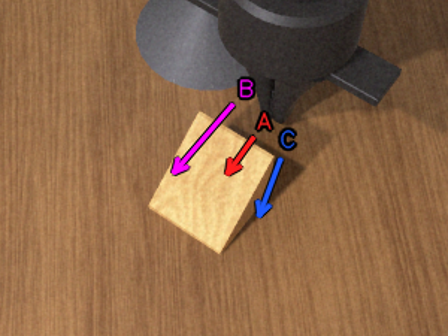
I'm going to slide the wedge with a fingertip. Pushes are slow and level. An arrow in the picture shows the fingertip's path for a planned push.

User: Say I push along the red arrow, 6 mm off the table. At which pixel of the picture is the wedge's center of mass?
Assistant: (216, 179)

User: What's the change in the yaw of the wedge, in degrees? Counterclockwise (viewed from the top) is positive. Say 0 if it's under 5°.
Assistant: 0
